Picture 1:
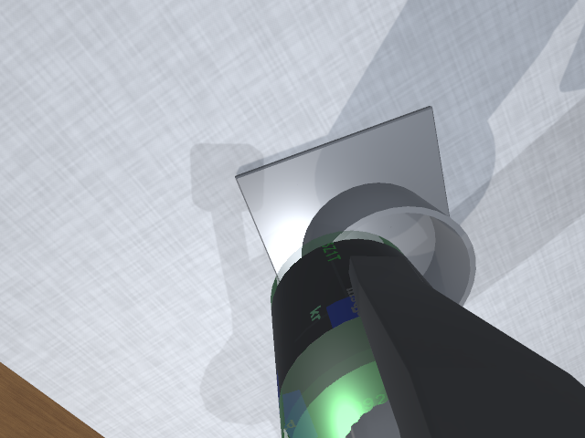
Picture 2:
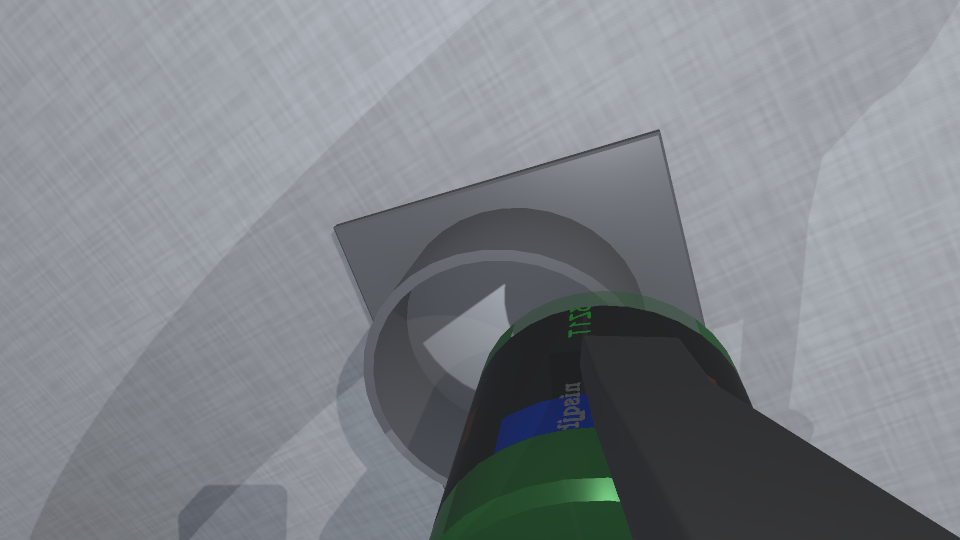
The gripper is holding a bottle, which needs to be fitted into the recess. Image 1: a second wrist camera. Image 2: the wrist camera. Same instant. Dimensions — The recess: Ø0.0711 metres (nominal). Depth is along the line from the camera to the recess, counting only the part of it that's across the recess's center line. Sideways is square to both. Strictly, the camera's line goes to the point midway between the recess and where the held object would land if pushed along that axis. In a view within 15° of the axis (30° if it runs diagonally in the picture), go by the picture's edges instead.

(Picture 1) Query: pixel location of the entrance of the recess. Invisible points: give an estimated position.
(395, 285)

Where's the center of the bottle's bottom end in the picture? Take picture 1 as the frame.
(342, 294)

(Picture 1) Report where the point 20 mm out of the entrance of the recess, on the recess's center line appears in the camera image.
(414, 313)

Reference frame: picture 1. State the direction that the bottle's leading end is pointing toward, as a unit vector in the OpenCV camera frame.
[-0.11, -0.38, 0.92]

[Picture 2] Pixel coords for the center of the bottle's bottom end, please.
(605, 404)

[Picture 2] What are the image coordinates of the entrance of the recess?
(504, 388)

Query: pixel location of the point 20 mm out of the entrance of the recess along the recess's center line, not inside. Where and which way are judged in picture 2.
(493, 436)

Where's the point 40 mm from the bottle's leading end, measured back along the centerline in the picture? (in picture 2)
(610, 527)

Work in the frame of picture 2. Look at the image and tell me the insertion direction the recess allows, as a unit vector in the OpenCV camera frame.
[0.17, -0.37, 0.91]

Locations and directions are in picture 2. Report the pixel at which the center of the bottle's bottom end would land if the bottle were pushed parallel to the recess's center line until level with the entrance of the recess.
(605, 396)

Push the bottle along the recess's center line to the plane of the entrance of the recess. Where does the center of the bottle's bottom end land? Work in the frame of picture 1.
(340, 289)

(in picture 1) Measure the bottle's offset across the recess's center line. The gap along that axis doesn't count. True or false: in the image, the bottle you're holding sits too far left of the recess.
True

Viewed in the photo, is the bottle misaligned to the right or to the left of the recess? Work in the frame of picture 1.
Left

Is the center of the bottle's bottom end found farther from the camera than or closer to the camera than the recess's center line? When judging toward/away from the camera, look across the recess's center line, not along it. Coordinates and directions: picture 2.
Closer

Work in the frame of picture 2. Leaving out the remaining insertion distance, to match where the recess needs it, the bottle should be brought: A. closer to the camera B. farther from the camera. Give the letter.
B
